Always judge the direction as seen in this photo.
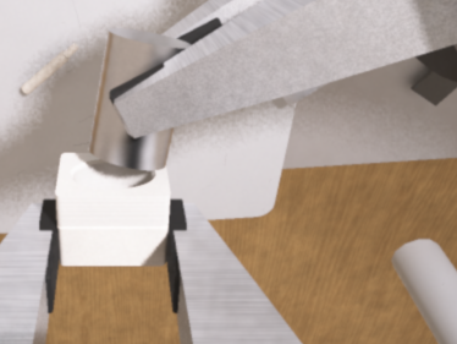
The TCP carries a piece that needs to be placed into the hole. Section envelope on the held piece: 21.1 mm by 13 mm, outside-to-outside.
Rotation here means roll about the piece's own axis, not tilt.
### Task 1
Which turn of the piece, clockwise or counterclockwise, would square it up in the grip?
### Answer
Counterclockwise
